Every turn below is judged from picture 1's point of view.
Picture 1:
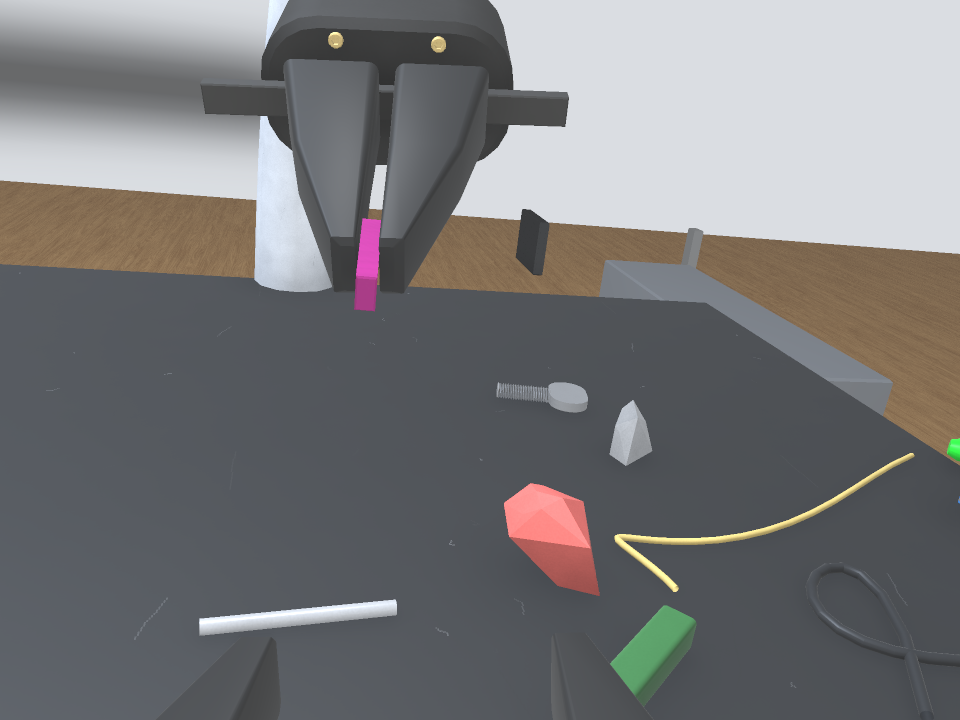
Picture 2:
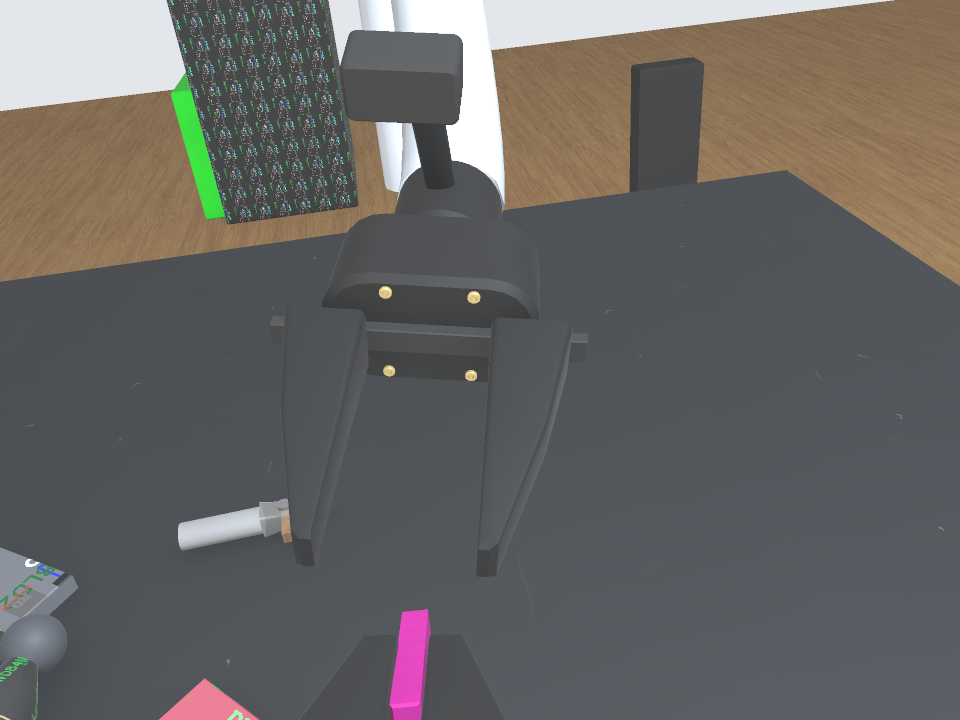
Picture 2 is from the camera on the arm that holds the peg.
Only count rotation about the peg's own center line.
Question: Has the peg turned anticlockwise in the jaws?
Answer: No

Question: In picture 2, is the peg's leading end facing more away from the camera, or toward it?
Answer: Away
